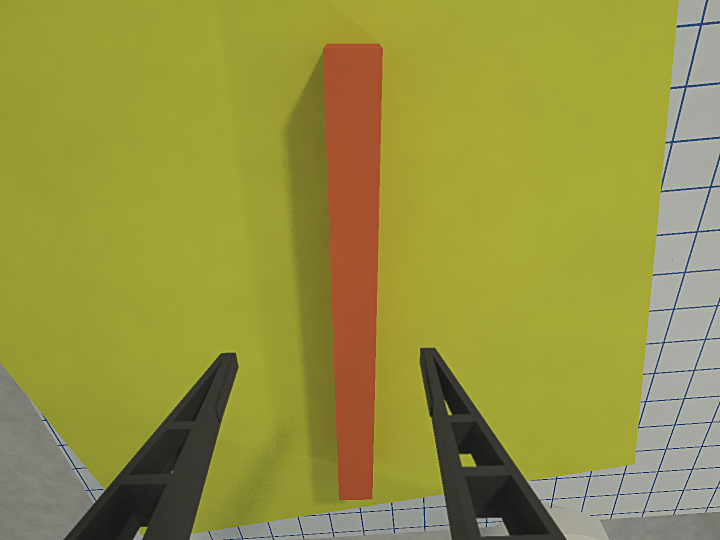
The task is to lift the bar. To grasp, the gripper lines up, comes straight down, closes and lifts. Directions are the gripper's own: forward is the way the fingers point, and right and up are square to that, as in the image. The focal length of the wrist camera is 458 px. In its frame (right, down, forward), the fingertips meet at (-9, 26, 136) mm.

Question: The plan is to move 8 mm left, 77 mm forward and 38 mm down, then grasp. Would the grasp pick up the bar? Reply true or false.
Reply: true

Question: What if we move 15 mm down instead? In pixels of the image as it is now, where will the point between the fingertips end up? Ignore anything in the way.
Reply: (331, 393)

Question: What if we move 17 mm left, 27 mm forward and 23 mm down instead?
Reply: (290, 356)

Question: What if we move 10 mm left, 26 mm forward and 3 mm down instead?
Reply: (303, 314)

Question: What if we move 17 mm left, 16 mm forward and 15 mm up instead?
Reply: (274, 287)

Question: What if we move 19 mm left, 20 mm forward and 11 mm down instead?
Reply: (277, 345)

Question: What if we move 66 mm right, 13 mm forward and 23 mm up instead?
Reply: (549, 262)

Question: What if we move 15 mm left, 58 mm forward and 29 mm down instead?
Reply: (303, 321)

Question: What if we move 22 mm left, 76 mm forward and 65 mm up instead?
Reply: (269, 88)
